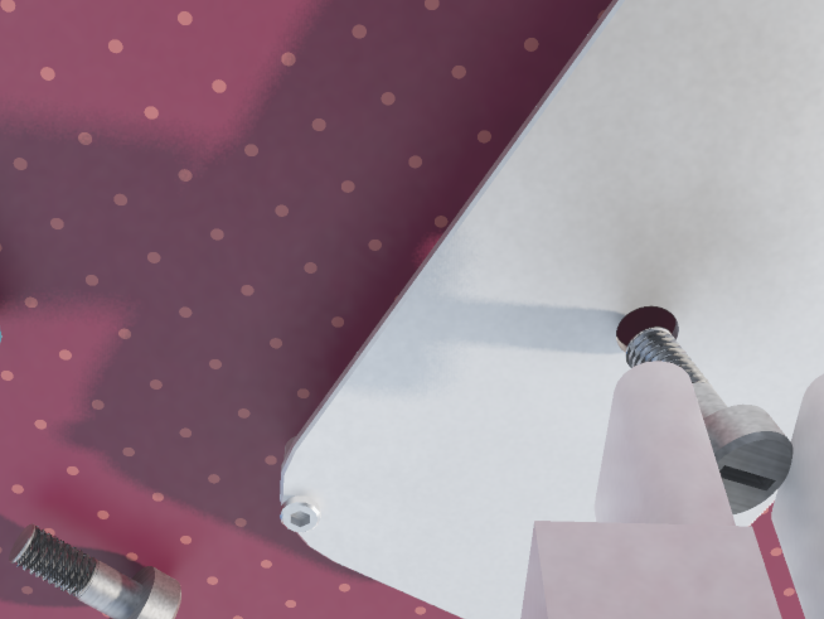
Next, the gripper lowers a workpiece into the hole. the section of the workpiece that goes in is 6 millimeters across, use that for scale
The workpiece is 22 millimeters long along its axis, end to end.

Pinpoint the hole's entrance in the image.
[647, 332]

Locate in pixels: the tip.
[648, 347]

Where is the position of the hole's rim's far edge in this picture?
[654, 357]

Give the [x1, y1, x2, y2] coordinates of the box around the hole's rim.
[615, 306, 678, 358]

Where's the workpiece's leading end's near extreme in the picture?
[644, 329]

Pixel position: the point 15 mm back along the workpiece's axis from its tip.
[712, 433]

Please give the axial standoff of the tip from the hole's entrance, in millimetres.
2.1

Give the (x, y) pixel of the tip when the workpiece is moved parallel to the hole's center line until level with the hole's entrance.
[645, 336]

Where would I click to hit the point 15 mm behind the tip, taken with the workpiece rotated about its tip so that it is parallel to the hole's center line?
[670, 429]

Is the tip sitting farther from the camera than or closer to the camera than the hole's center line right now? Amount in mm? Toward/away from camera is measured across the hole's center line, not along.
0.5 mm farther

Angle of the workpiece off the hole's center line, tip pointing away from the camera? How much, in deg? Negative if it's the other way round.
-11
